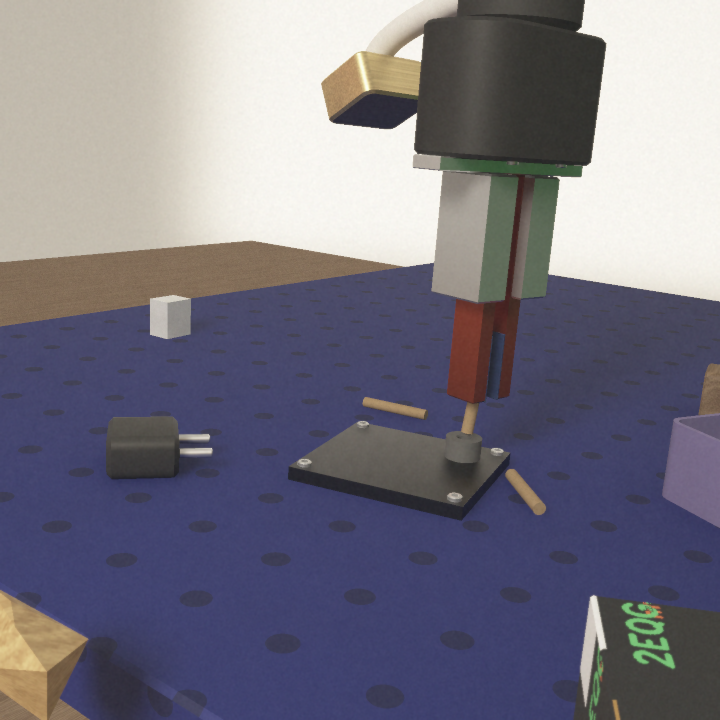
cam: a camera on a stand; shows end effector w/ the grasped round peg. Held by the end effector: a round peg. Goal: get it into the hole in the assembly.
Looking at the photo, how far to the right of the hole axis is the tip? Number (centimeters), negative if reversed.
0.12
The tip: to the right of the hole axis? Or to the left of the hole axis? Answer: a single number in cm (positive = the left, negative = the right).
-0.12
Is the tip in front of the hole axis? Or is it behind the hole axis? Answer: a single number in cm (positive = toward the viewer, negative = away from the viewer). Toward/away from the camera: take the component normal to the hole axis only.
-0.04
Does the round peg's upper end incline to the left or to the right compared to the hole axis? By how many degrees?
6 deg right
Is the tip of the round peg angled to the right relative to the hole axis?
no
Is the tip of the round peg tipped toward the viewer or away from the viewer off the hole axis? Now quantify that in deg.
8 deg toward
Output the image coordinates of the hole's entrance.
(464, 437)
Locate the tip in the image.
(467, 432)
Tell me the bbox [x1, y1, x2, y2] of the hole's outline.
[457, 434, 470, 439]
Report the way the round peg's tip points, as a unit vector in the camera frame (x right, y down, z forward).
[-0.19, 0.97, 0.13]
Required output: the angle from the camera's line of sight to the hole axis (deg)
71
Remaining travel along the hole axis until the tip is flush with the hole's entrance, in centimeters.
0.23 cm
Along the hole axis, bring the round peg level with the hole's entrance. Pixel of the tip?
(466, 437)
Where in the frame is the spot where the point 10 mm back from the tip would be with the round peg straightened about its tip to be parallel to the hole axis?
(468, 413)
